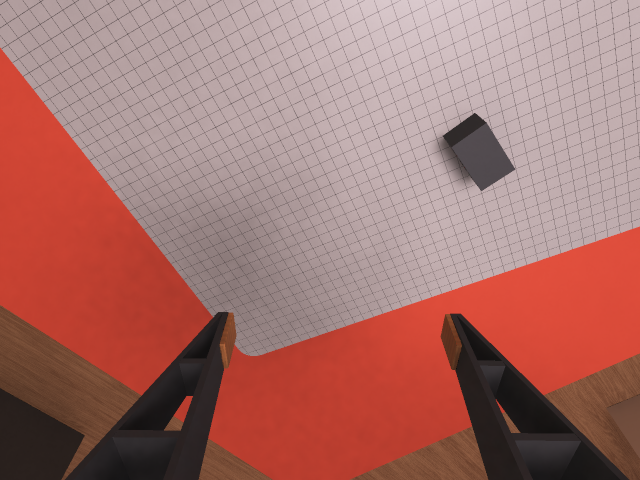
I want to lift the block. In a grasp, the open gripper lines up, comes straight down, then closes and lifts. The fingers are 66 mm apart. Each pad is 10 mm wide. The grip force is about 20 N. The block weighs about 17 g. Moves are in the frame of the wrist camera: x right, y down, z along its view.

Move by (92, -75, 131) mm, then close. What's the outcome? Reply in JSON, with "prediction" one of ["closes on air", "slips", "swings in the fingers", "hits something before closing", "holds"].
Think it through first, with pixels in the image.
Open fingertips: (423, 163) and (527, 163)
Their height above the table: 11 mm
Way in: clear.
The fingers overlap it by 11 mm from their tips.
Width at the pads: 32 mm
Once gripped, the pads press on it about 10° from head-on.
Weight: about 17 g
Center of mass: (478, 152), 9 mm horizontally from the middle of where it's gripped
The pads can hold that.
Answer: {"prediction": "holds"}
